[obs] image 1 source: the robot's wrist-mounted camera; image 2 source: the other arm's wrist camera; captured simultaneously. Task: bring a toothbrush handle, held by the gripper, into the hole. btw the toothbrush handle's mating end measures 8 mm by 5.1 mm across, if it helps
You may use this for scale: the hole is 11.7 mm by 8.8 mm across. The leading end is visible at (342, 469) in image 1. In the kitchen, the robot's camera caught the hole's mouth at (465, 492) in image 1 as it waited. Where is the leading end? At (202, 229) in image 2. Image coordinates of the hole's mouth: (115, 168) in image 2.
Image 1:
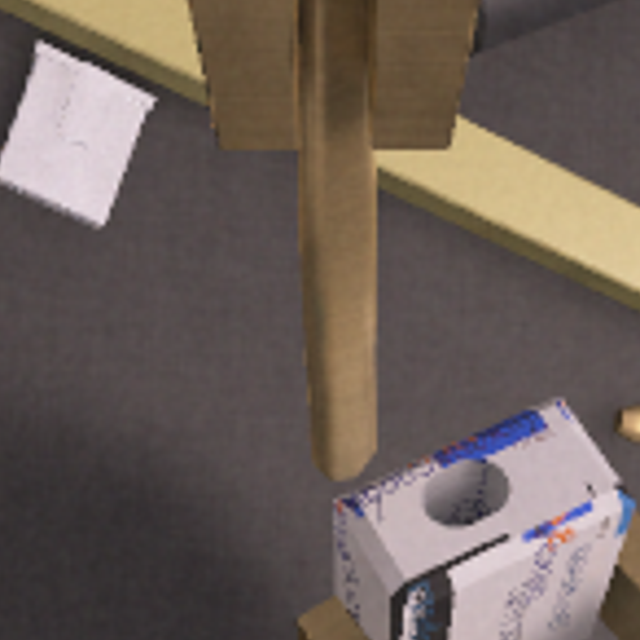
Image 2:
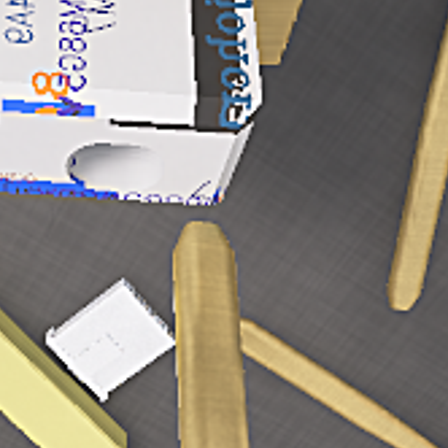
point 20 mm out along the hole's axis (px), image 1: (477, 401)
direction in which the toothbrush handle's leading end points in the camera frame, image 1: [0.02, 0.44, 0.90]
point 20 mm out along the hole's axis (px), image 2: (117, 320)
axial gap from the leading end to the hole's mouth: 1.1 mm

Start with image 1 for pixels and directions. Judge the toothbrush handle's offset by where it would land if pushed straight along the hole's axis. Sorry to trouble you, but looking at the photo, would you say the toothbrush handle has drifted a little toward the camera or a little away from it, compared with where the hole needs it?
away

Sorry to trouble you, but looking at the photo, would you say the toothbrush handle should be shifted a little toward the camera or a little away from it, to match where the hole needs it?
toward
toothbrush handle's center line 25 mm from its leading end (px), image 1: (340, 350)
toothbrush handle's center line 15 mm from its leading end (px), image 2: (208, 334)
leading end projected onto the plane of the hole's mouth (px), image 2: (201, 221)
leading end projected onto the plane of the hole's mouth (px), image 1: (343, 474)
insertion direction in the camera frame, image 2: [0.00, -0.92, 0.40]

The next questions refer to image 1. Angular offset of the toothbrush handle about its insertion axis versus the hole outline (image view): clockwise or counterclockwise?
clockwise

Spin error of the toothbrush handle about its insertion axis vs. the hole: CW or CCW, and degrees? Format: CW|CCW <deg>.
CW 7.7

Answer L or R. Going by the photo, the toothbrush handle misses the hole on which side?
L
